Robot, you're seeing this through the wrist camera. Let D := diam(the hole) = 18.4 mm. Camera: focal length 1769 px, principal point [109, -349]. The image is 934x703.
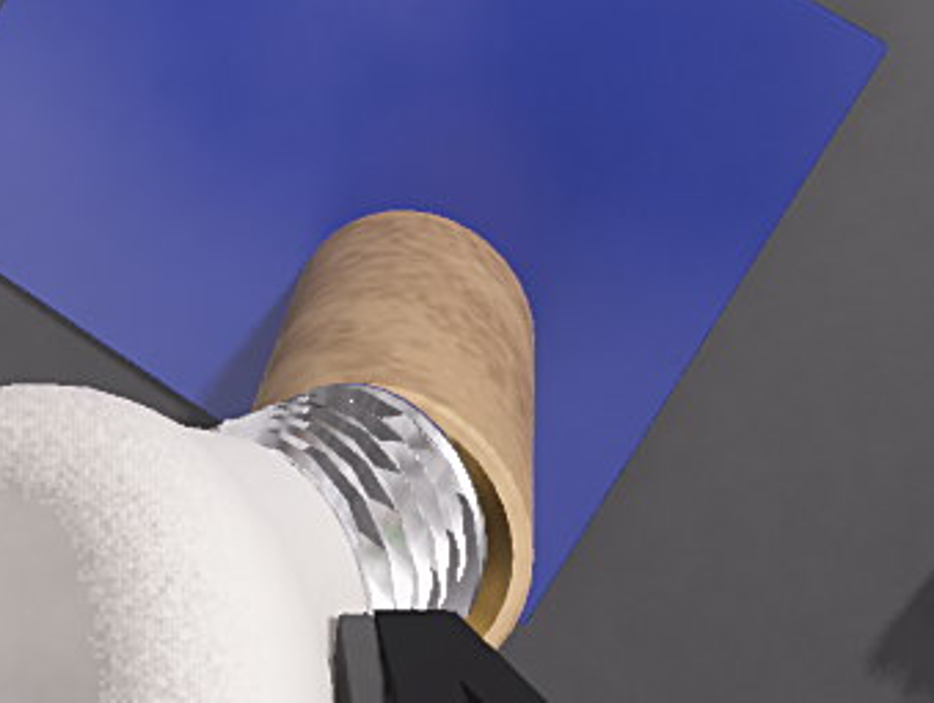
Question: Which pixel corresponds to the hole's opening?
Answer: [373, 540]
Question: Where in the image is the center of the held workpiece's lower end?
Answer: [370, 516]
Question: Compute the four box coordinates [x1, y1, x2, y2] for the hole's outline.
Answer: [239, 403, 512, 676]
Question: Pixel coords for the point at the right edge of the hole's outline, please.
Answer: [510, 580]
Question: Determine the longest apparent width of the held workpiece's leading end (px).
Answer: 268 px
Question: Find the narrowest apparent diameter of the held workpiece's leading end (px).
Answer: 204 px
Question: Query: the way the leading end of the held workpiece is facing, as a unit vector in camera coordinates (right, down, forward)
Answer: [0.58, 0.14, 0.81]
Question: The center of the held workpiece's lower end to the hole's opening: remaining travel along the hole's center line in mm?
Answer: 5.6 mm
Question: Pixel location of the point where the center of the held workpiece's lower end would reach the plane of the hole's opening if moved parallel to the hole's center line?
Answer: [377, 475]
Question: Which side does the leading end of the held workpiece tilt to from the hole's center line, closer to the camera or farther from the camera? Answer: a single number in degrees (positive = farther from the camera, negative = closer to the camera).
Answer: 5.0
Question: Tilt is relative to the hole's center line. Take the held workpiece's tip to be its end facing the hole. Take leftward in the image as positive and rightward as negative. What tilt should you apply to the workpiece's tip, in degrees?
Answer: 23.0°
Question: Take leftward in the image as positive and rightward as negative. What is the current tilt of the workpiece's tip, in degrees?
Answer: -23.0°
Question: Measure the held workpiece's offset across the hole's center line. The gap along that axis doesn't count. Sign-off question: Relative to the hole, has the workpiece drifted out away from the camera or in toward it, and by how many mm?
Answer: In toward the camera, 4.4 mm
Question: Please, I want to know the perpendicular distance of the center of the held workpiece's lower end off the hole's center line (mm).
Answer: 4.4 mm
